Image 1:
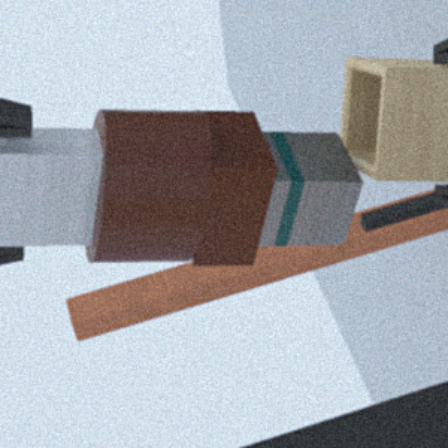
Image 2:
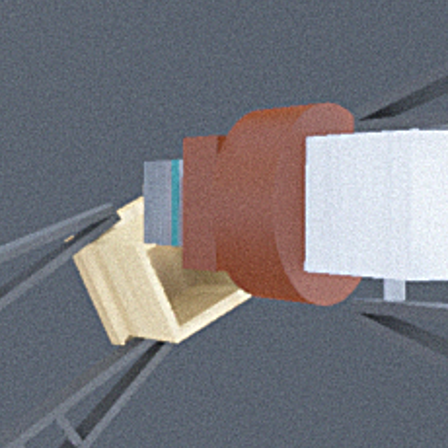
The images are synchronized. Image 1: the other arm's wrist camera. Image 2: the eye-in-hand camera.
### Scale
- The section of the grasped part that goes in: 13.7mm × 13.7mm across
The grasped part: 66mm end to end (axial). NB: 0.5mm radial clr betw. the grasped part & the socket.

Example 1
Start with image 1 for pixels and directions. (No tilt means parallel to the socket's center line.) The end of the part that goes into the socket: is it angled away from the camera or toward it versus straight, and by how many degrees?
Away from the camera, 2°

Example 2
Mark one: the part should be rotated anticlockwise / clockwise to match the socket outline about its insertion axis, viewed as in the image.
anticlockwise

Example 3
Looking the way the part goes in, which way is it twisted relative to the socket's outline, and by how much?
Clockwise, 27°

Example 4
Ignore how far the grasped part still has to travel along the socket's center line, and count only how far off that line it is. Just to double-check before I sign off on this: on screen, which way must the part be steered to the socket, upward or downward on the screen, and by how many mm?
Upward, 12.4 mm

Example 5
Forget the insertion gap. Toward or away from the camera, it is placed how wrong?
Too far away from the camera

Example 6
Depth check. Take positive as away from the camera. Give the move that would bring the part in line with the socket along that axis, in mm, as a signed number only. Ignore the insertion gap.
-2.4

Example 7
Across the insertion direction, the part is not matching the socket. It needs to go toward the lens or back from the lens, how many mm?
Toward the lens, 2.4 mm.
